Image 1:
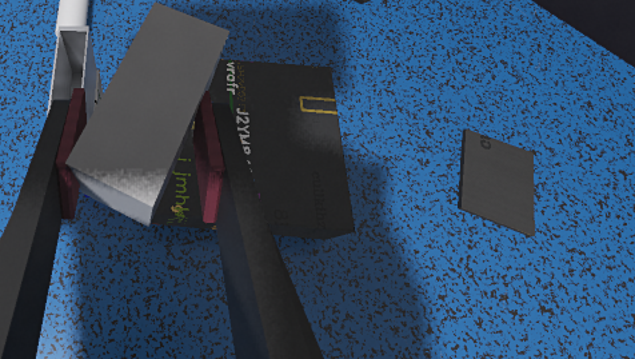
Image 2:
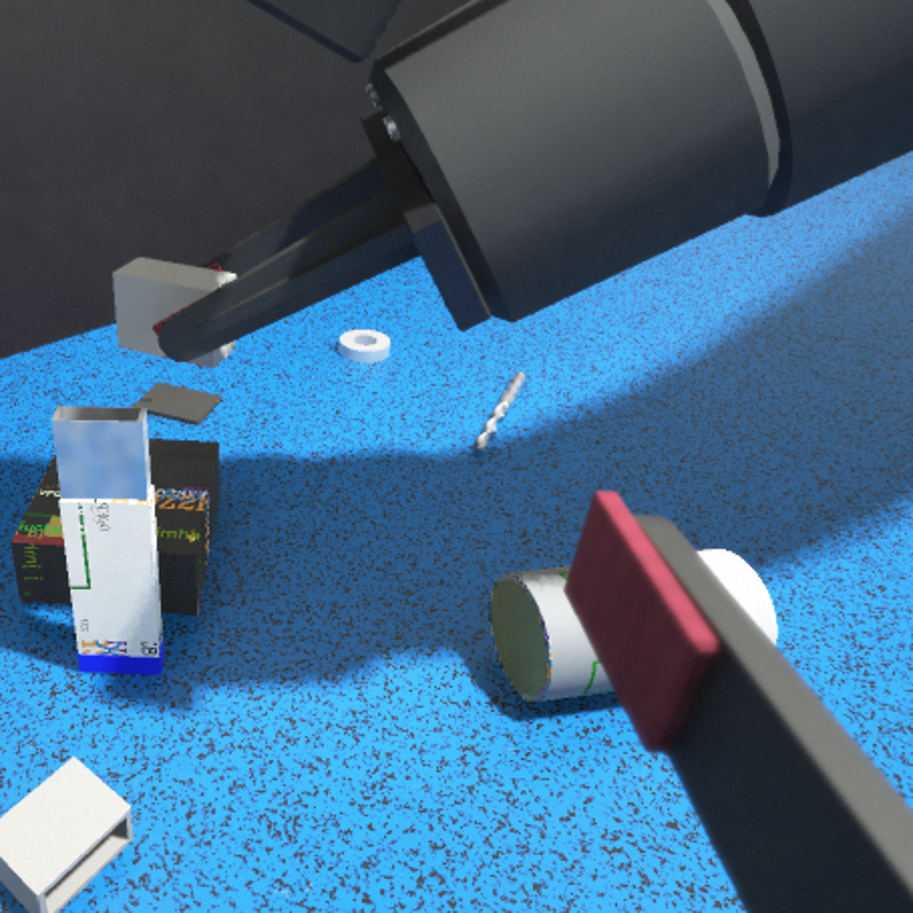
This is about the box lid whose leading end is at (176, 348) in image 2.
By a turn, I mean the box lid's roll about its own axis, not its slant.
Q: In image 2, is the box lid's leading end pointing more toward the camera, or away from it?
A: away

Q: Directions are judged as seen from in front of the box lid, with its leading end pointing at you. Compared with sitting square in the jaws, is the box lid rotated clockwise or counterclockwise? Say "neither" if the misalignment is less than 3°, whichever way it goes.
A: counterclockwise

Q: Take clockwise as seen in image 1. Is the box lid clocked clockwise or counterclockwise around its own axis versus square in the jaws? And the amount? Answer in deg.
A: 24.3° clockwise

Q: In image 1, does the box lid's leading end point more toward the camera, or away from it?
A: away

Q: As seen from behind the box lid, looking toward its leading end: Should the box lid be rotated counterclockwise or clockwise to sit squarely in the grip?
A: counterclockwise
